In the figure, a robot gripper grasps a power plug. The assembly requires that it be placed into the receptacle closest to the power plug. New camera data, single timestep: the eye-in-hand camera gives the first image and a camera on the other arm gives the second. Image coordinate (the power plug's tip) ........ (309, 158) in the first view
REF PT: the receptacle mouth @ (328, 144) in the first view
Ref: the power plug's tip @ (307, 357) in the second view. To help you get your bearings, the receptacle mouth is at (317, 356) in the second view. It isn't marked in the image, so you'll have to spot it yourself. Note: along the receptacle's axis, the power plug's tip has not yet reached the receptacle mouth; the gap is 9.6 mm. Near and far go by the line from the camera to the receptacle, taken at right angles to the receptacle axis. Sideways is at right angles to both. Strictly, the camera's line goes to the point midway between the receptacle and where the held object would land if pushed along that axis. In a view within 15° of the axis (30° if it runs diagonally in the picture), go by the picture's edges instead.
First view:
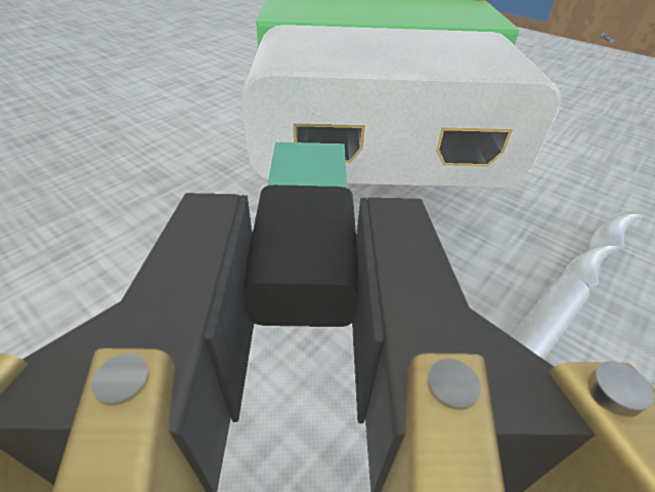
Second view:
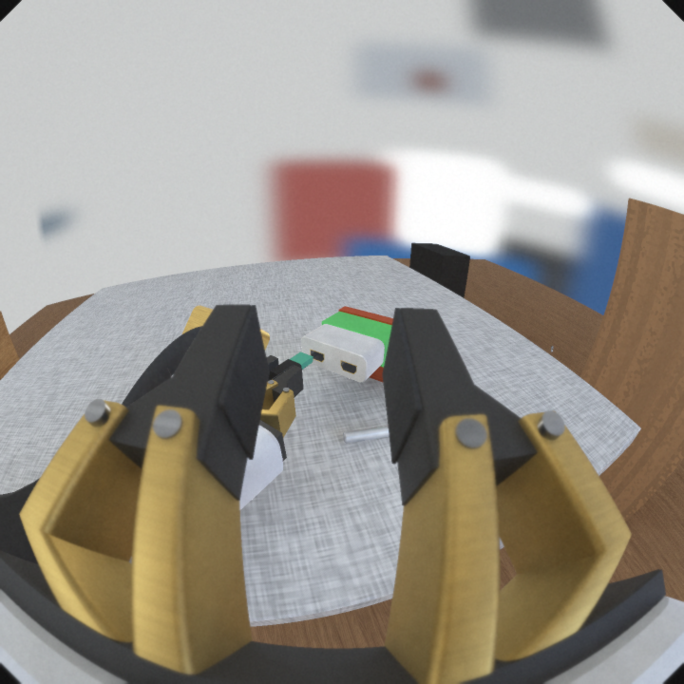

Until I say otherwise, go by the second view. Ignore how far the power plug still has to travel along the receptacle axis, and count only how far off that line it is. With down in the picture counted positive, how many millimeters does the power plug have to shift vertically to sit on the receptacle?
4.1 mm
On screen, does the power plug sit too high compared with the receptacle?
Yes
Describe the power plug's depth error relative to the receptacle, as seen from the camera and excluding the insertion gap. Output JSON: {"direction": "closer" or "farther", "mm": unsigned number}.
{"direction": "farther", "mm": 1.8}
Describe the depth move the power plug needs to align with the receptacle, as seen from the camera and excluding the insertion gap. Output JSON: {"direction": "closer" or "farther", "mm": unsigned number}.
{"direction": "closer", "mm": 1.8}
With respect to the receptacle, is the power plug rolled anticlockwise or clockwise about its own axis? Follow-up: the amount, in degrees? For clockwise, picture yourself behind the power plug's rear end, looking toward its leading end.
0 deg
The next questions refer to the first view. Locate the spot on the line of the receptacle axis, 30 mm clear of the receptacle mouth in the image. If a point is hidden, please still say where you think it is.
(329, 227)
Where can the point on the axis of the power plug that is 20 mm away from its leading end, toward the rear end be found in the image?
(306, 217)
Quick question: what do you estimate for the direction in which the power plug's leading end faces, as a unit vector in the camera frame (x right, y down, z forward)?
[0.00, -0.69, 0.72]
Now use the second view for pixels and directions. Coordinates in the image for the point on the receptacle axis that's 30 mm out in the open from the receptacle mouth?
(296, 371)
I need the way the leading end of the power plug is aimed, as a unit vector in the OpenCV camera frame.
[0.55, -0.40, 0.74]
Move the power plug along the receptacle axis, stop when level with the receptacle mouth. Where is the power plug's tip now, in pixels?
(313, 353)
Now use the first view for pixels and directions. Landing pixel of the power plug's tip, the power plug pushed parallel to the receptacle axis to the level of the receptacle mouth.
(311, 137)
